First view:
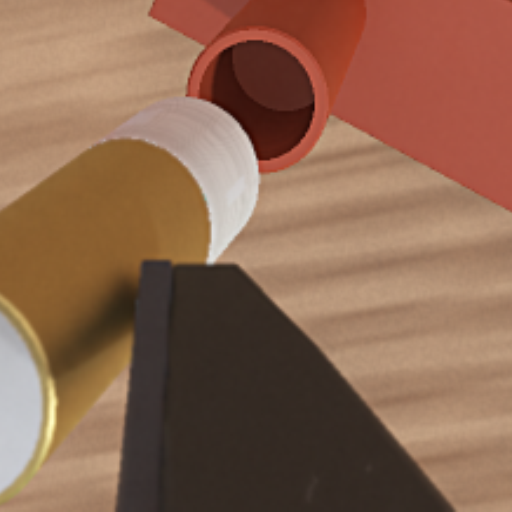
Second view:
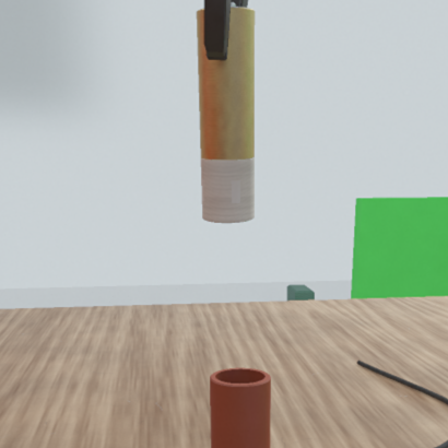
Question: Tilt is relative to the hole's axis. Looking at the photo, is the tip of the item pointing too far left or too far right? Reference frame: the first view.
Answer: It's pointing too far right.

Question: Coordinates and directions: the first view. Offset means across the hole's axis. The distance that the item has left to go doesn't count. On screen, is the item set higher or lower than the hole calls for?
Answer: higher
